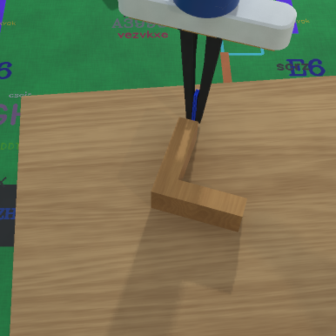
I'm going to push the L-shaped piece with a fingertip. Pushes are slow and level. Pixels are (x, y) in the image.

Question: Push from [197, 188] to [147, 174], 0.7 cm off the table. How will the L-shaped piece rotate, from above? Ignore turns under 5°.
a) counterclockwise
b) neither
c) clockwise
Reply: b

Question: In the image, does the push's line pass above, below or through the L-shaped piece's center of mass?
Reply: Through it

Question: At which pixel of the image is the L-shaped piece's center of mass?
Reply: [188, 181]

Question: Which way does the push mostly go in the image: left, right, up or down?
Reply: left
